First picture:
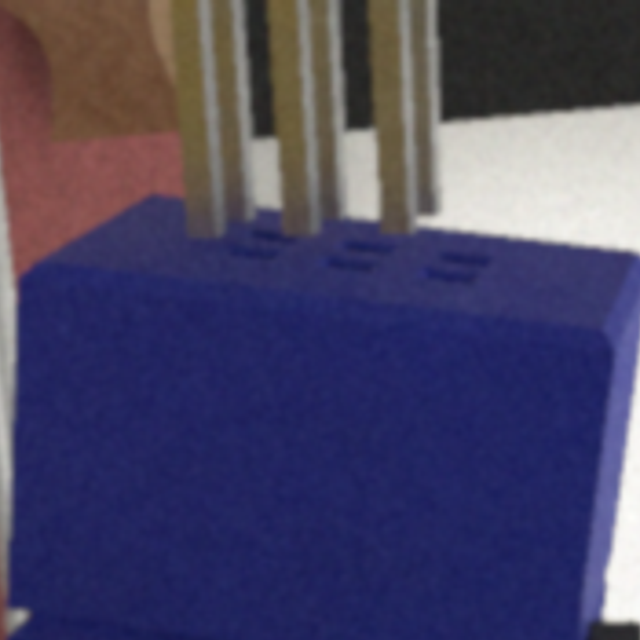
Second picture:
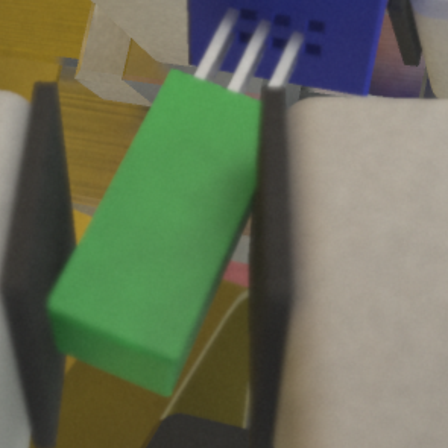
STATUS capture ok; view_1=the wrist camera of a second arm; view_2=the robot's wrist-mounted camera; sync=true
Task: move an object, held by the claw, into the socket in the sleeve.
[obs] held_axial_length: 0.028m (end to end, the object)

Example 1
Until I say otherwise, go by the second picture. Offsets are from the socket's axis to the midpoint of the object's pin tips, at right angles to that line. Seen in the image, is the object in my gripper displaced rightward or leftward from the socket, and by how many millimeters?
Leftward, 1.2 mm
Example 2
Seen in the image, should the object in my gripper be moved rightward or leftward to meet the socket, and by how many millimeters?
Rightward, 1.2 mm
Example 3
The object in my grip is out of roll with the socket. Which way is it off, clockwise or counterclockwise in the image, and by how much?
Clockwise, by 6°.
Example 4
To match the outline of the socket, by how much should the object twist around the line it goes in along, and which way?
Anticlockwise, 6°.
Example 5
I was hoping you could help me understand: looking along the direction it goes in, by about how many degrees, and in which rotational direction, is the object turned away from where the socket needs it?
6° clockwise
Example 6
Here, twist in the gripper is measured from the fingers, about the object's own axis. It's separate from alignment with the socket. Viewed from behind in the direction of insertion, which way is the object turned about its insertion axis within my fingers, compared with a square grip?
Clockwise
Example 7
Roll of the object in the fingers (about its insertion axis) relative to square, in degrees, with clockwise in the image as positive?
5°
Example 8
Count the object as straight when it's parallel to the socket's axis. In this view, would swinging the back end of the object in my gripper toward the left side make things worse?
Yes
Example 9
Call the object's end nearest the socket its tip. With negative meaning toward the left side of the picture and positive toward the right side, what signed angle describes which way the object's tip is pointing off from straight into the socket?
+8°
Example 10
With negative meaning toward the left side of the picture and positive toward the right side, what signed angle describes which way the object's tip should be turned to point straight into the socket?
-8°
